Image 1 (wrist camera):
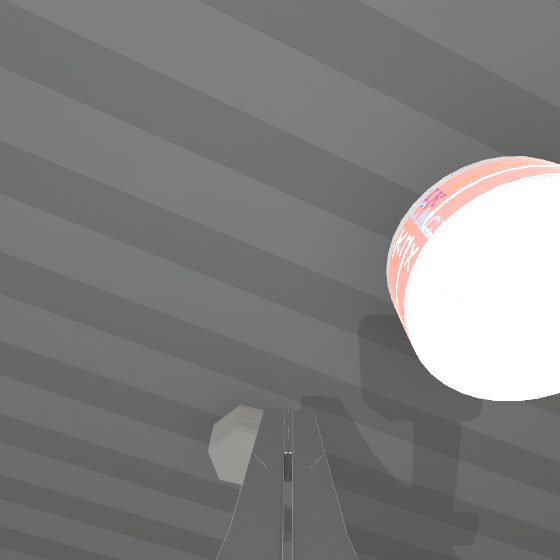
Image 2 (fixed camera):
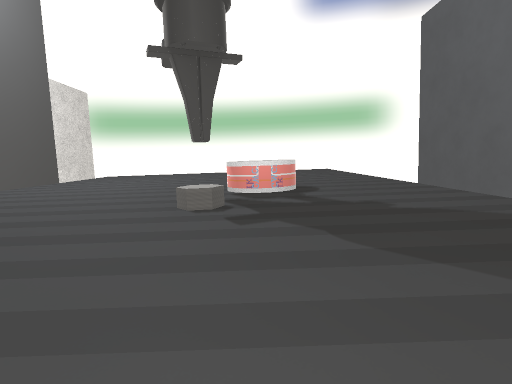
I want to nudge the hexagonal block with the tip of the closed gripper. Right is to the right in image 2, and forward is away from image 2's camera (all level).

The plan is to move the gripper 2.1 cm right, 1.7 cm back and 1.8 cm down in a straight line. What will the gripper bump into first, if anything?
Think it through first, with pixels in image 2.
Path of the gripper's tip: (200, 142) to (220, 159)
Height above the table: 5.7 cm to 3.9 cm
Nothing is in the way.
Answer: Nothing
